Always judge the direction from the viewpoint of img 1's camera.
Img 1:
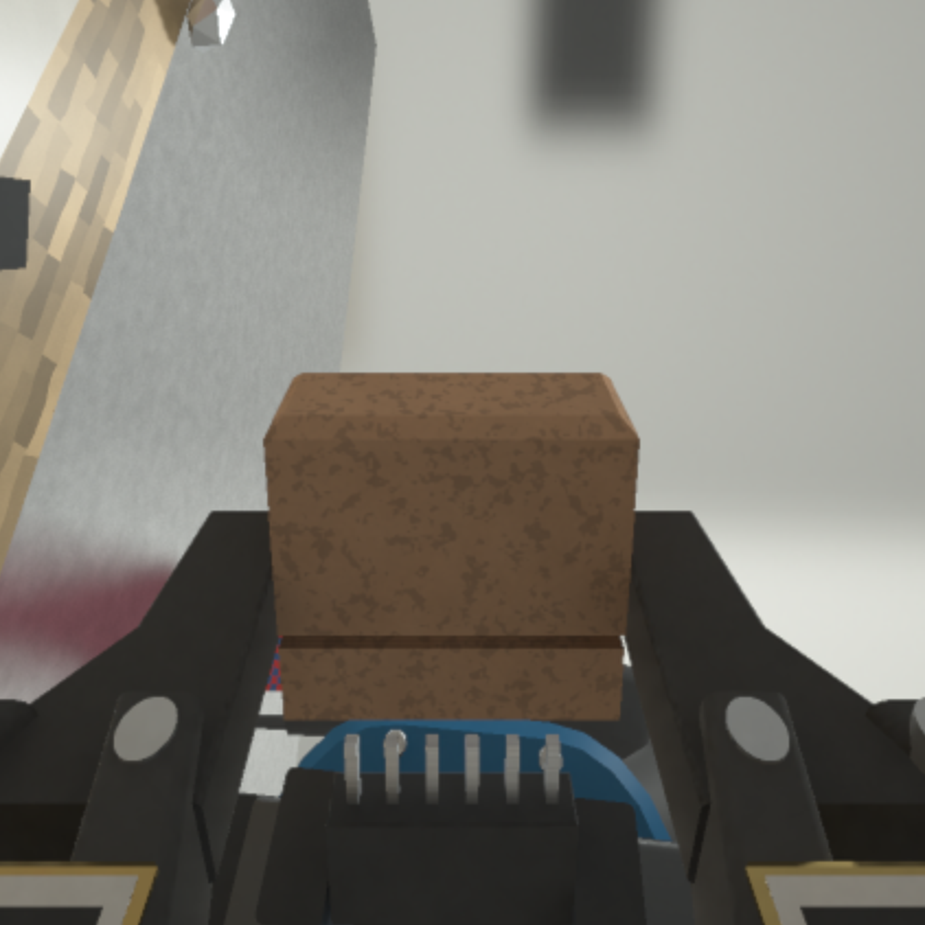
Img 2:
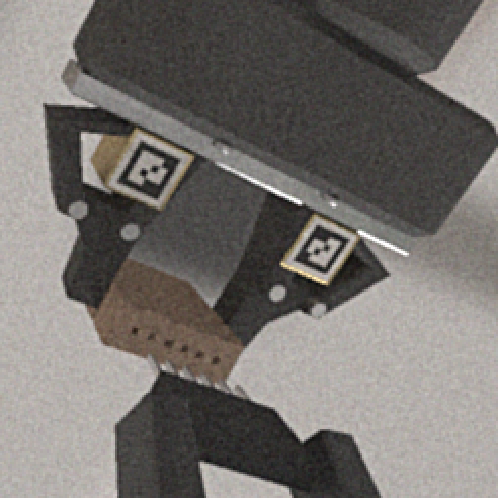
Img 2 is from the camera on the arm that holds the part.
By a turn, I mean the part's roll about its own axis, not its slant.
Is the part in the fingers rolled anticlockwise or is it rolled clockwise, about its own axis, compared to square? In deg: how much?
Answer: 6° anticlockwise
